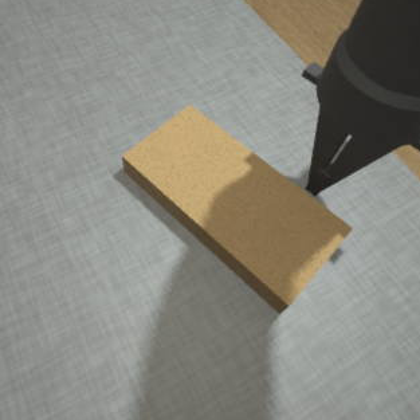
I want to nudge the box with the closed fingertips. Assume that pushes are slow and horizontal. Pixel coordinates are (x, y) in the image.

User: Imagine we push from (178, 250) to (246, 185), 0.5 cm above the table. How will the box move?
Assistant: It slides along with almost no turn.
